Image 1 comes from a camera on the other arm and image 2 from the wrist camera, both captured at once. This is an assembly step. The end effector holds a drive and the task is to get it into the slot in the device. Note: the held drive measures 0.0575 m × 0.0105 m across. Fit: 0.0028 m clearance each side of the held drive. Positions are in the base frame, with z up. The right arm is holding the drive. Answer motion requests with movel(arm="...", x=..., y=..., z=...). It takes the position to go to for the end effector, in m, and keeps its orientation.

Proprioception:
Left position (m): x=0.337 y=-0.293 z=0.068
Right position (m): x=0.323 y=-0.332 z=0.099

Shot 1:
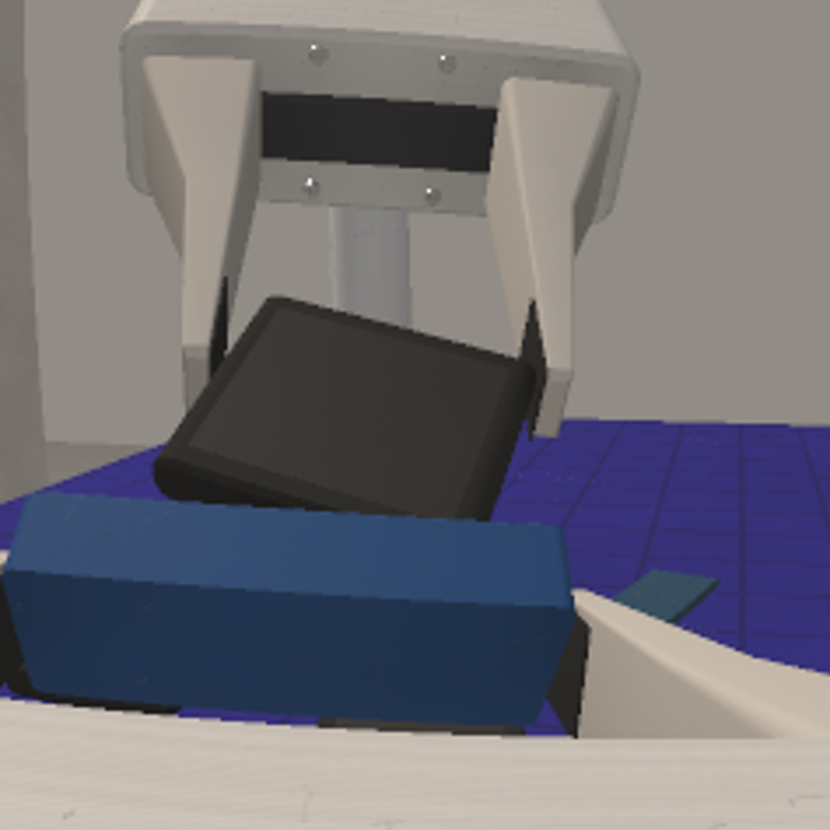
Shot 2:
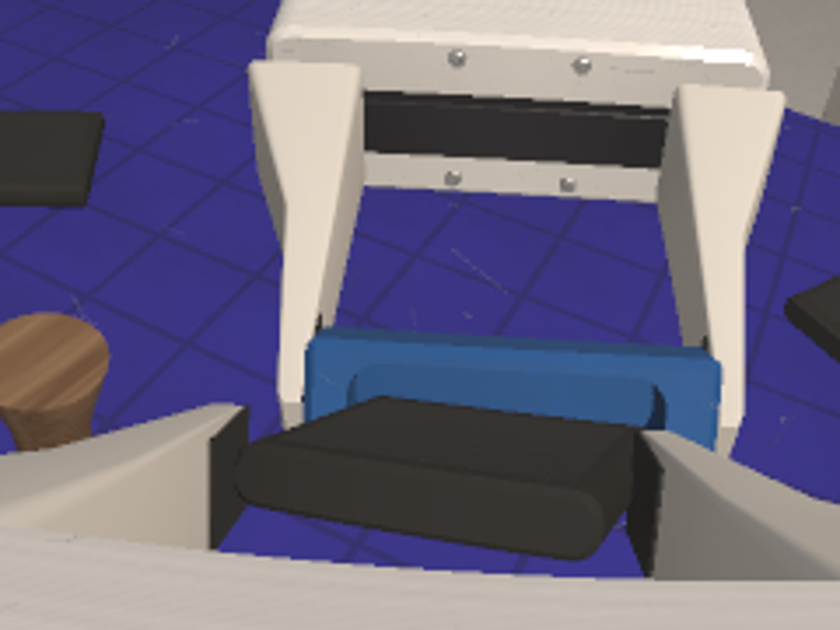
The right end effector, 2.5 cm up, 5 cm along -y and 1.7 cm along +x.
movel(arm="right", x=0.340, y=-0.382, z=0.124)
